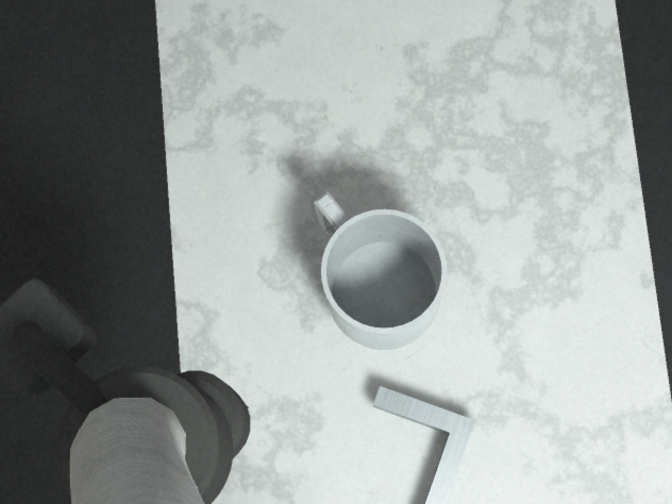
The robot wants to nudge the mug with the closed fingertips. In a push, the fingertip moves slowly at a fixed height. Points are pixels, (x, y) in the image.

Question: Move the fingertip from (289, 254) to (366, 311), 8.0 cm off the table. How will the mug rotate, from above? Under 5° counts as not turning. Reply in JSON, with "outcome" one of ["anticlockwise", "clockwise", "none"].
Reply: {"outcome": "anticlockwise"}
